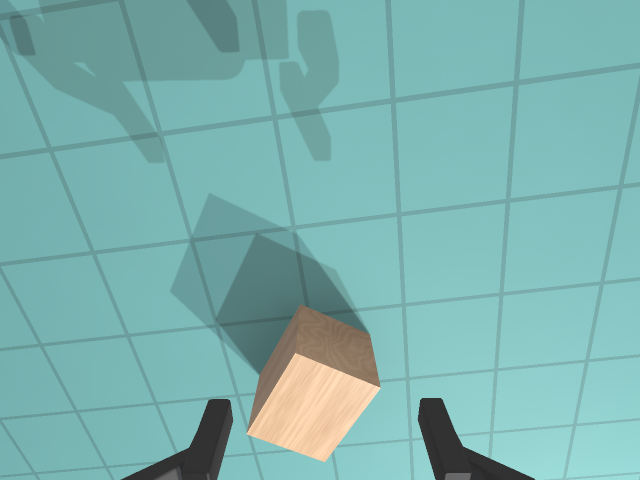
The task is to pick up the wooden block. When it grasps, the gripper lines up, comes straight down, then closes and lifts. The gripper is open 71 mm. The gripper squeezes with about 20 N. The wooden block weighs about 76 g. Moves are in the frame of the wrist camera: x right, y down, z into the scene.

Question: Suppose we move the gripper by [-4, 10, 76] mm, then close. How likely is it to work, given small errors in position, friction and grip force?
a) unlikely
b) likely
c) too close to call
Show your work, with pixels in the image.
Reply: Open fingertips: [257, 364] and [375, 363]
Their height above the table: 13 mm
Way in: clear.
The fingers overlap it by 30 mm from their tips.
Width at the pads: 58 mm
Once gripped, the pads press on it about 25° from head-on.
Weight: about 76 g
Center of mass: [312, 380], 5 mm horizontally from the middle of where it's gripped
The pads can hold that.
Answer: b

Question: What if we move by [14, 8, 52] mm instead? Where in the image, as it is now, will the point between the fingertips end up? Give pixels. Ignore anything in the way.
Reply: [350, 377]

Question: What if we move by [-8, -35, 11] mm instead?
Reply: [305, 312]

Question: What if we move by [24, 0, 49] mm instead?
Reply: [370, 364]

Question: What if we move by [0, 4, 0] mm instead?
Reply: [325, 419]
